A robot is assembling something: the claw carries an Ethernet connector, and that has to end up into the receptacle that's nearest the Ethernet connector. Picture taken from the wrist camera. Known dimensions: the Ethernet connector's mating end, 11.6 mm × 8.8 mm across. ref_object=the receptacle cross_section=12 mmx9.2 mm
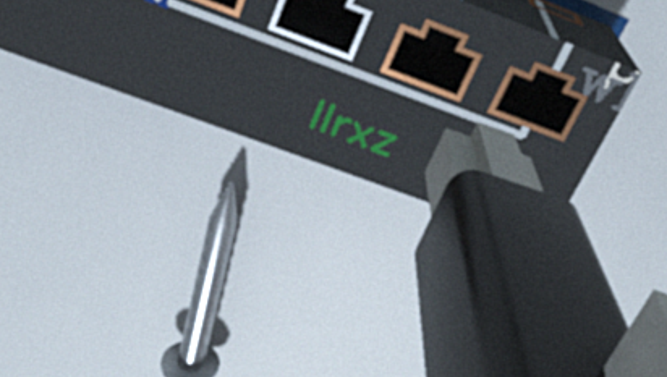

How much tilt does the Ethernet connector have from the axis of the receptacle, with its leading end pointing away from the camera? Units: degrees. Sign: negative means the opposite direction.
-0.7
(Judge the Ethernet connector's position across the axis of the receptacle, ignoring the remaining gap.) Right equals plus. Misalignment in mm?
5.1 mm
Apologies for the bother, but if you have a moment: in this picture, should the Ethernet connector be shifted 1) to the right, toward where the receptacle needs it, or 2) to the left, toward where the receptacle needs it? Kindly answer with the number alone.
2
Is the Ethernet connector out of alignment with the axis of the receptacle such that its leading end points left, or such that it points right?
Left
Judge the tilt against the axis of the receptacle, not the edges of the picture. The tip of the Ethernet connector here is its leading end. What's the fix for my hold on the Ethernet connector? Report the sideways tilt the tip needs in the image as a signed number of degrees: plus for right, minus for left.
3.2°
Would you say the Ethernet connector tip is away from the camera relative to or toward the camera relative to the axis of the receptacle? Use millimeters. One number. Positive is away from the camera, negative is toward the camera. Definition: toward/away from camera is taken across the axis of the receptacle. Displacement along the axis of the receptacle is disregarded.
2.5
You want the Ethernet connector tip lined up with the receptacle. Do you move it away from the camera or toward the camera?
Toward
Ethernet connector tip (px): (477, 163)
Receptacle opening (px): (431, 63)
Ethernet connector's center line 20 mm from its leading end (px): (502, 262)
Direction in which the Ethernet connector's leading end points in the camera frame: [-0.07, -0.35, 0.93]
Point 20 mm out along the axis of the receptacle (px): (433, 120)
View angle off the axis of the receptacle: 22.7°
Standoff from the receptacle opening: 28.1 mm
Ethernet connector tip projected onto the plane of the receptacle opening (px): (464, 74)
